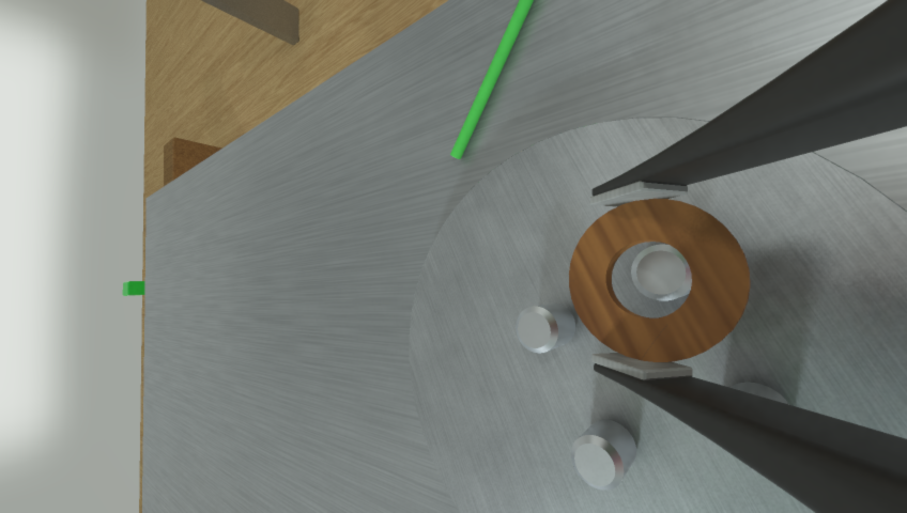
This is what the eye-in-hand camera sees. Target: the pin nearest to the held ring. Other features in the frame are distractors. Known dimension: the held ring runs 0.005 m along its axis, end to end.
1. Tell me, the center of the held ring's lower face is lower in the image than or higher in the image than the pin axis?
Lower
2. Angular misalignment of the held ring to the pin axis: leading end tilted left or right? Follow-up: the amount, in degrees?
3° right
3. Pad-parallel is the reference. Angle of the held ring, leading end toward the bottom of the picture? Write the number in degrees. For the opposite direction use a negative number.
+2
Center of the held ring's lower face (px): (650, 279)
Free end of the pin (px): (660, 272)
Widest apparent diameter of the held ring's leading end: 175 px
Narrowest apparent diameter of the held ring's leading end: 157 px
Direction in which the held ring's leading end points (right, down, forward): [0.66, 0.08, 0.74]
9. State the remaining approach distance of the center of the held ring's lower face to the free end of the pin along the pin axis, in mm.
Can't tell exactly from nearly end-on: about 5 to 19 mm. A side view would help.
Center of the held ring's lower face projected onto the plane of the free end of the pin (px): (658, 278)
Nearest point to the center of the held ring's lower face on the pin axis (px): (652, 272)
